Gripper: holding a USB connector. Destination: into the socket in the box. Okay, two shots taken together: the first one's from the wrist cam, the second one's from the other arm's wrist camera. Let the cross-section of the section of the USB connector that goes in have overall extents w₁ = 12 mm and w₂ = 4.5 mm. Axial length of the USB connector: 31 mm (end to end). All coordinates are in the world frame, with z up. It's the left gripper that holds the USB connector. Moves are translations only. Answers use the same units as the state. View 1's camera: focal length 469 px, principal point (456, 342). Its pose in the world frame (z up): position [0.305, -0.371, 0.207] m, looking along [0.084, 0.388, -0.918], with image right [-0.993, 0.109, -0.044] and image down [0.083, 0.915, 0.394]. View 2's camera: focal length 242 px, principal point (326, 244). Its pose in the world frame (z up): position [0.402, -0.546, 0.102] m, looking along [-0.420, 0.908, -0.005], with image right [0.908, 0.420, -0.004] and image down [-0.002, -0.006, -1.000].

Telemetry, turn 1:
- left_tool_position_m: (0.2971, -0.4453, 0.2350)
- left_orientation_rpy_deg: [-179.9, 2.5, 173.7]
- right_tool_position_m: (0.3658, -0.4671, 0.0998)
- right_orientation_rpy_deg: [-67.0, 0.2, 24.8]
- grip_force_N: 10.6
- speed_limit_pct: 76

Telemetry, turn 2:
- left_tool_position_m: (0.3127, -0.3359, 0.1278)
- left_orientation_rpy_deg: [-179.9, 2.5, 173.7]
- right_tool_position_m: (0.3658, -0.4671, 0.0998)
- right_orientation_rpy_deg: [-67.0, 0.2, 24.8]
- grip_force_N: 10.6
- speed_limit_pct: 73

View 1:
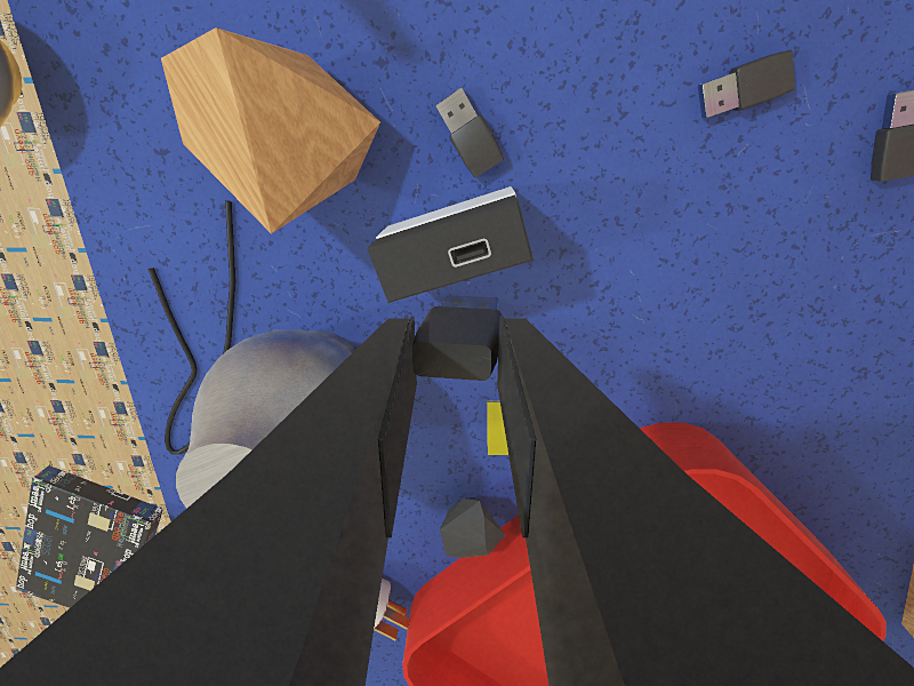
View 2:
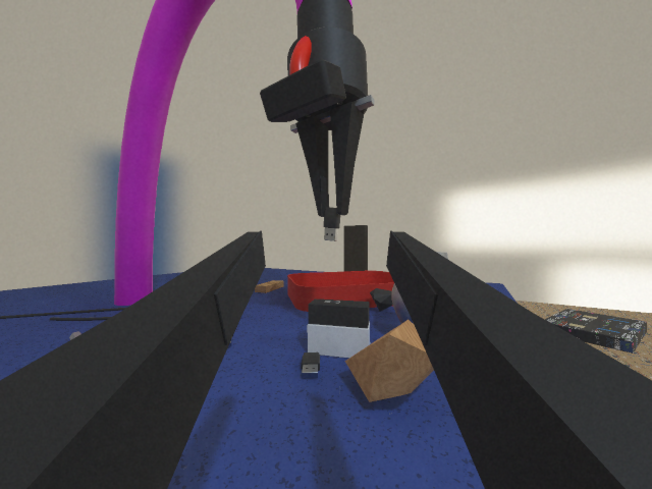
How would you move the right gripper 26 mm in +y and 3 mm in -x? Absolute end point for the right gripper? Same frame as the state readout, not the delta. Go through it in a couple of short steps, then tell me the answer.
Now at (0.3658, -0.4671, 0.0998)
Move by (-0.0030, 0.0260, 0.0000)
x: 0.3658 - 0.0030 = 0.3628
y: -0.4671 + 0.0260 = -0.4411
z: 0.0998 + 0.0000 = 0.0998
Final answer: (0.3628, -0.4411, 0.0998)
